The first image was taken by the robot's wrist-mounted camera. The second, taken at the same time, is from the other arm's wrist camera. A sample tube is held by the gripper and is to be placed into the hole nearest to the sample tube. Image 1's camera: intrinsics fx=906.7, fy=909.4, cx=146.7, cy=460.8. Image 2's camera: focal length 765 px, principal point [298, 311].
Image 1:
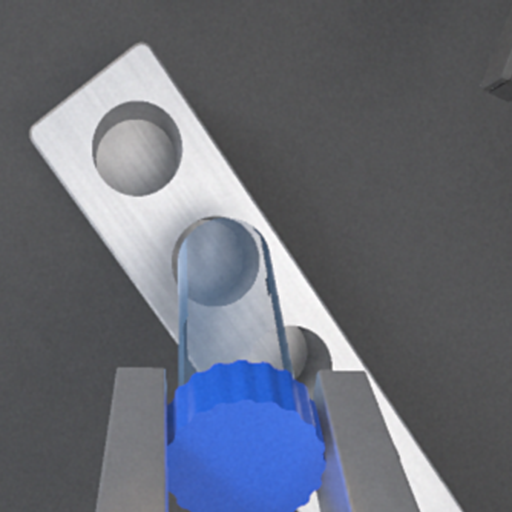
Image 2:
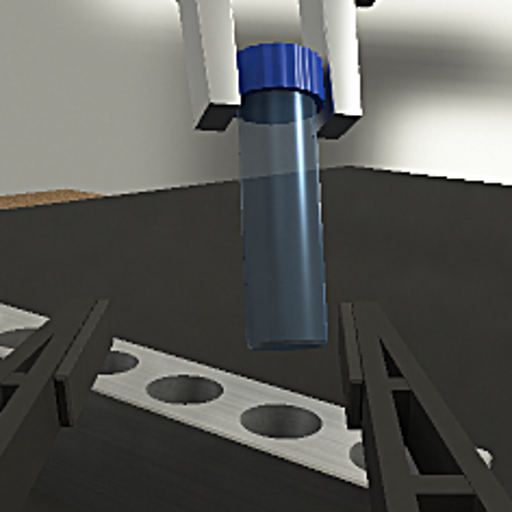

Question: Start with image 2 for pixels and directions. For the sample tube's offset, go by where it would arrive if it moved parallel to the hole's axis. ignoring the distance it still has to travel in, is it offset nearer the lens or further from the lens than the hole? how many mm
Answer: nearer the lens, 0.7 mm

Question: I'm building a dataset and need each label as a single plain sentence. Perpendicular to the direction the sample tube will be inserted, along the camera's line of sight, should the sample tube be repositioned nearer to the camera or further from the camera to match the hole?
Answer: It should be repositioned further from the camera.

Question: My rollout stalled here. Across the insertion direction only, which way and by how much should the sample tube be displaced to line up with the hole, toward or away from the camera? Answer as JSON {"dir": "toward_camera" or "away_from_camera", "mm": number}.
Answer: {"dir": "away_from_camera", "mm": 0.7}

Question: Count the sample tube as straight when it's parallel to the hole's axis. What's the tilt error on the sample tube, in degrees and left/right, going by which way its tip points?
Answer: 7° right

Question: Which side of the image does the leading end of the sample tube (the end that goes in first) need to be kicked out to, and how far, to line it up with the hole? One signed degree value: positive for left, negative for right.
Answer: 7°

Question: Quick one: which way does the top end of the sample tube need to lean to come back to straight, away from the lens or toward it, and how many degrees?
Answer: Toward the lens, 24°

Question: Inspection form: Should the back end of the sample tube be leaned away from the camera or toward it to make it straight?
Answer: The back end should be leaned 24° toward the camera.

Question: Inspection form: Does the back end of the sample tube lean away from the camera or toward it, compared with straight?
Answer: The back end leans 24° away from the camera.
